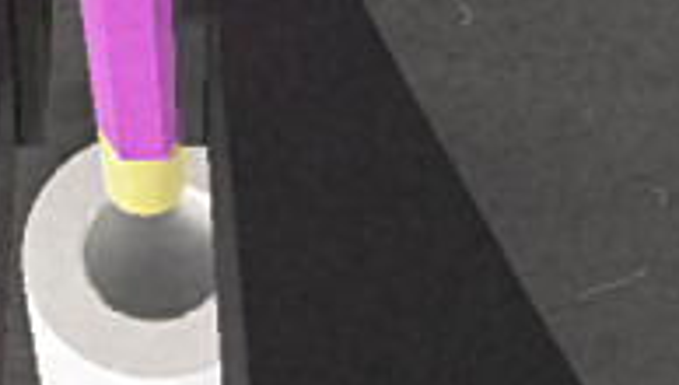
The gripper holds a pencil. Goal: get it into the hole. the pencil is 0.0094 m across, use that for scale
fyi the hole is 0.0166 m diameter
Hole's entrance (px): [155, 249]
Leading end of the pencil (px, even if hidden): [146, 179]
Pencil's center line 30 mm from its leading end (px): [133, 43]
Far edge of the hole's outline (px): [152, 183]
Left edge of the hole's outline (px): [83, 252]
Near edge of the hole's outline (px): [159, 318]
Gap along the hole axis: 9 mm
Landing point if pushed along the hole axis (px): [148, 215]
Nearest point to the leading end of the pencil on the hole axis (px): [154, 214]

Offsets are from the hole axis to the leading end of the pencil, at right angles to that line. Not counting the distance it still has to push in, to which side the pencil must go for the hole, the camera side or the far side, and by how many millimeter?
To the camera side, 4 mm.

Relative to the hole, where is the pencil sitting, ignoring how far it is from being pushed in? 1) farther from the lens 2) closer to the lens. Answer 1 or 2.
1
